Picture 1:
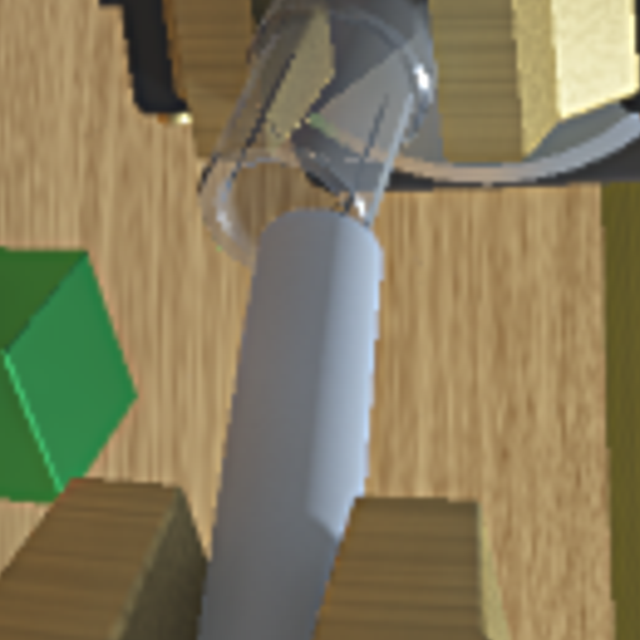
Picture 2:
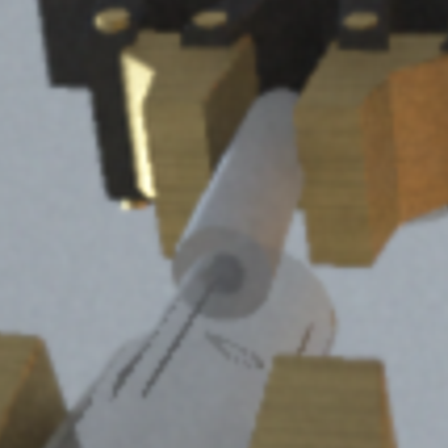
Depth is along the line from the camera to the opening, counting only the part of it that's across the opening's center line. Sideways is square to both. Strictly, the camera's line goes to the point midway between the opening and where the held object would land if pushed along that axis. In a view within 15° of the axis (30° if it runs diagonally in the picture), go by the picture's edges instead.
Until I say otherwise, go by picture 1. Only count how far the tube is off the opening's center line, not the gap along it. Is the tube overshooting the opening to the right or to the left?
right

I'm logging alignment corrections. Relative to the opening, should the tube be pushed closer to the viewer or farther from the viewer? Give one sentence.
It should be pushed farther from the viewer.

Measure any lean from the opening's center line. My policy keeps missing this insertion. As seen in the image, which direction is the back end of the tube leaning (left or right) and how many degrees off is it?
Right, 8 degrees

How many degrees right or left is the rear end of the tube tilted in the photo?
8° right.

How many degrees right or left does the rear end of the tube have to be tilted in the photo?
8° left.
